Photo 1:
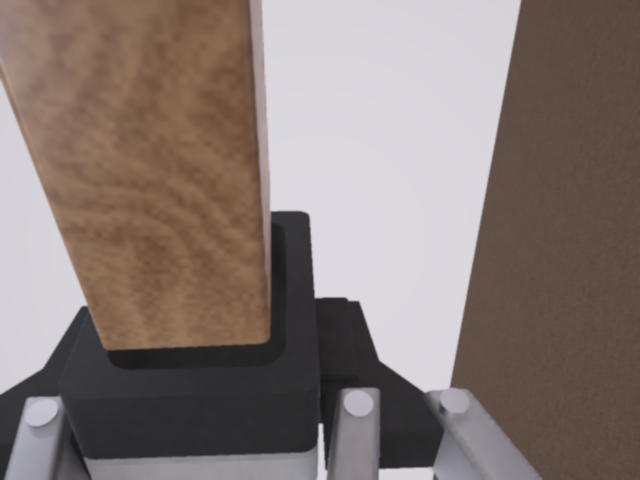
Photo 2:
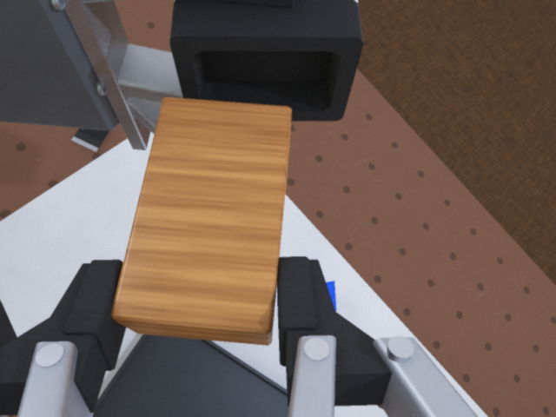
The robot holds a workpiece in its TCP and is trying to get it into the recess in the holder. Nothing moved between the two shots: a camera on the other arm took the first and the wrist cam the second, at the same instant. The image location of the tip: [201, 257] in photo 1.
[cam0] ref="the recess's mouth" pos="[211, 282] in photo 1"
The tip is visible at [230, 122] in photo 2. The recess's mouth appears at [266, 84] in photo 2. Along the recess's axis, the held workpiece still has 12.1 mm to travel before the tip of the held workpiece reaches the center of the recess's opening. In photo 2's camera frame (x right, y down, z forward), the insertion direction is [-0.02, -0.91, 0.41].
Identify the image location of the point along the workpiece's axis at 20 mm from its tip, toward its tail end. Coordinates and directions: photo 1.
[180, 129]
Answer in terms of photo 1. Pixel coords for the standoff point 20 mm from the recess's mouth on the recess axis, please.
[198, 176]
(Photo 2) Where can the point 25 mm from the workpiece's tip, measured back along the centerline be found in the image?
[217, 205]
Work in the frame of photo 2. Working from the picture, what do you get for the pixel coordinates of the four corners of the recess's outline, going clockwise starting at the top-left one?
[190, 50], [343, 51], [329, 112], [202, 112]
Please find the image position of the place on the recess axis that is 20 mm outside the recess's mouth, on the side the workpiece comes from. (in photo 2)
[267, 144]
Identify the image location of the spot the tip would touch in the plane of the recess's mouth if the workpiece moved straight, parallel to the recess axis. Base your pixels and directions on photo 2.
[231, 86]
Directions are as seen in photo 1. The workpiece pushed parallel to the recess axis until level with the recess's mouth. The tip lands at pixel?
[210, 321]
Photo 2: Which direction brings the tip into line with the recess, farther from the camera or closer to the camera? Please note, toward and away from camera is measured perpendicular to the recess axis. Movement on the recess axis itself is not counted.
Closer
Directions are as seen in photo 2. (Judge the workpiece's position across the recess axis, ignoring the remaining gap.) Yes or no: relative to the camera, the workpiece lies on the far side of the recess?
Yes
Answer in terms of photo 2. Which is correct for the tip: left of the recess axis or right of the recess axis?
Left
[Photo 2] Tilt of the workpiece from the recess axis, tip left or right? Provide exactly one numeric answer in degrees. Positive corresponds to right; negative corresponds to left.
6
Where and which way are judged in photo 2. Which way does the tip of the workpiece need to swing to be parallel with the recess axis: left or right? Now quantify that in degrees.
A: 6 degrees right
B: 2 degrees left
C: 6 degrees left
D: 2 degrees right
C
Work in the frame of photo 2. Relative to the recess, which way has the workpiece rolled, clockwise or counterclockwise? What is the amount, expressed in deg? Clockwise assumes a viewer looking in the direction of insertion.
1 degree counterclockwise
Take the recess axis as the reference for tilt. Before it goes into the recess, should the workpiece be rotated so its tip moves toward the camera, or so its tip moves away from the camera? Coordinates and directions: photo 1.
It should be rotated so its tip moves toward the camera.
